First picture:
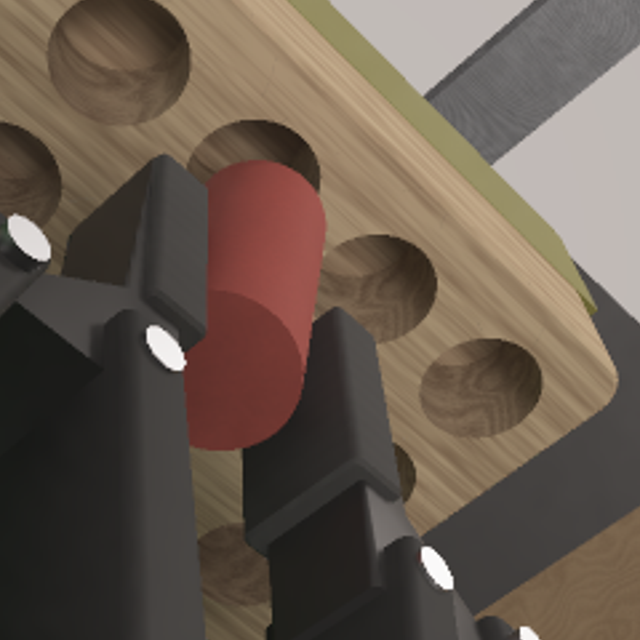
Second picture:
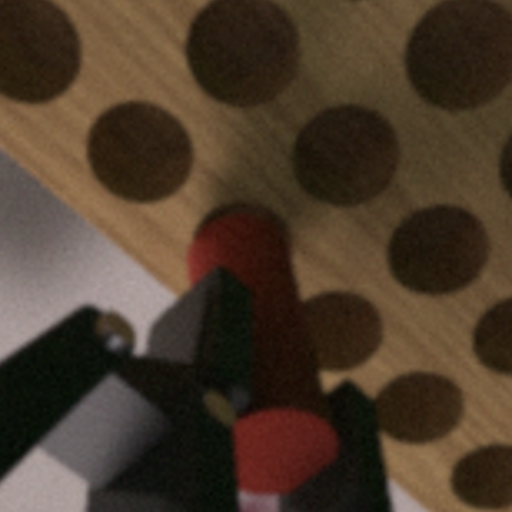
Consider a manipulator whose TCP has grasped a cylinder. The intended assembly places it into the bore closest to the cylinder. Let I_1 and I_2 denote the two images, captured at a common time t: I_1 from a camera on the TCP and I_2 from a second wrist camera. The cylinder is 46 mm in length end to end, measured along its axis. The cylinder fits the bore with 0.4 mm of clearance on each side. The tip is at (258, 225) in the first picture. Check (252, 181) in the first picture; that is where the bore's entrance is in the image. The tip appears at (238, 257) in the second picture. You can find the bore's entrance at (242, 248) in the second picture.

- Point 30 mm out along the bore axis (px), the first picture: (264, 295)
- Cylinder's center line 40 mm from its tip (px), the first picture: (221, 348)
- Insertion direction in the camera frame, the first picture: [-0.02, -0.51, 0.86]
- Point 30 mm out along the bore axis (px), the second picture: (235, 336)
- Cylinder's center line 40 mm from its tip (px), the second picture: (268, 424)
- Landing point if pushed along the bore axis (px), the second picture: (240, 236)
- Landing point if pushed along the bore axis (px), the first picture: (255, 197)
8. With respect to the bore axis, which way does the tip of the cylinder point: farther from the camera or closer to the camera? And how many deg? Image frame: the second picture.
Closer, 9°
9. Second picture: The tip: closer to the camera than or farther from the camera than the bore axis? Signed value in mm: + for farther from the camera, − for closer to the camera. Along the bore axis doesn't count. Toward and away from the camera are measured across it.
-2
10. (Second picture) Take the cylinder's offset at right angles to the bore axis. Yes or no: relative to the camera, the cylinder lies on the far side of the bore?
No
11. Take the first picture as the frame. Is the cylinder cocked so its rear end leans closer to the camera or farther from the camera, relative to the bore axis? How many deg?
Closer, 10°
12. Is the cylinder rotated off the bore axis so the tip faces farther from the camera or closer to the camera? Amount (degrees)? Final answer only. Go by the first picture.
Farther, 10°
